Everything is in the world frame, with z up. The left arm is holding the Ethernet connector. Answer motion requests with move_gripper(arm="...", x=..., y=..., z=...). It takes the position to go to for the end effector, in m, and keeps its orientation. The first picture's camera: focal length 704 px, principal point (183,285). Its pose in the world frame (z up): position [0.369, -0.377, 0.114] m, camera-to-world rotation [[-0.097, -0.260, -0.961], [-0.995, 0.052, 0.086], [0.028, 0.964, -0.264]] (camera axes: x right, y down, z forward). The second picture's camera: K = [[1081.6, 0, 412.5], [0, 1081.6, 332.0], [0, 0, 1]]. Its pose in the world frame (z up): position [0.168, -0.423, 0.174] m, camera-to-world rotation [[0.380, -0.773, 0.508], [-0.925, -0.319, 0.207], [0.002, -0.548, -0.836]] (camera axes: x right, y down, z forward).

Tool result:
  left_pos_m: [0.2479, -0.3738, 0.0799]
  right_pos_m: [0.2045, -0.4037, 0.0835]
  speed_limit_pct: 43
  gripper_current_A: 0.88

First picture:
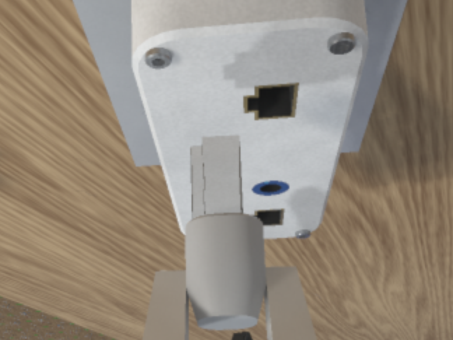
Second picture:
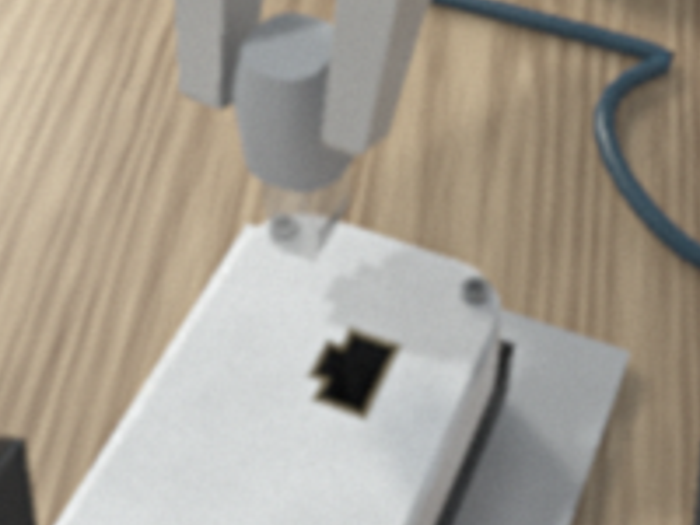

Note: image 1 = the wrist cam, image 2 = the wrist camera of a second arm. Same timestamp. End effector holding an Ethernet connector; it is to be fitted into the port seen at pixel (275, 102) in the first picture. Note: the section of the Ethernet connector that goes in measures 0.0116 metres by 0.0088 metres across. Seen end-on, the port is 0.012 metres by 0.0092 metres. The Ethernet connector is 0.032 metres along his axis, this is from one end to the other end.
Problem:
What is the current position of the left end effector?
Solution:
[0.2479, -0.3738, 0.0799]
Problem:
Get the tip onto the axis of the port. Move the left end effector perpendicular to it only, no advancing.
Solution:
move_gripper(arm="left", x=0.2366, y=-0.3850, z=0.0799)
